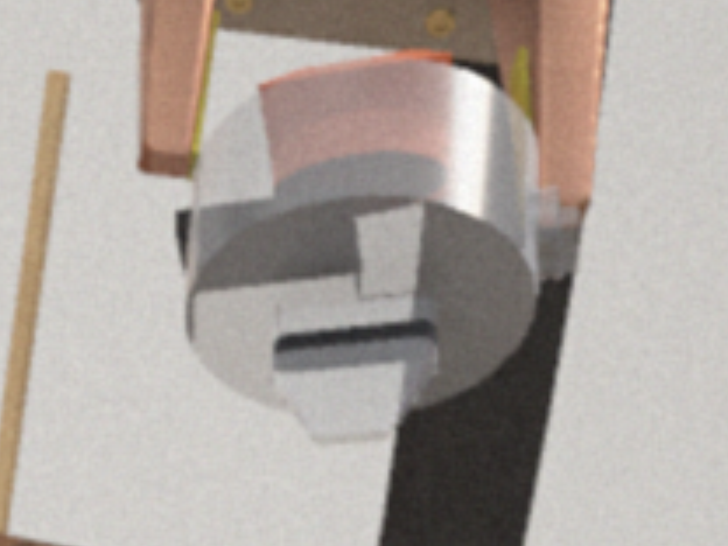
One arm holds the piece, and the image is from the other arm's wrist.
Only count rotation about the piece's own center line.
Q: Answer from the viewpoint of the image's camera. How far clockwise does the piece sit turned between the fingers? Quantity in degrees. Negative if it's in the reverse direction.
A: -19
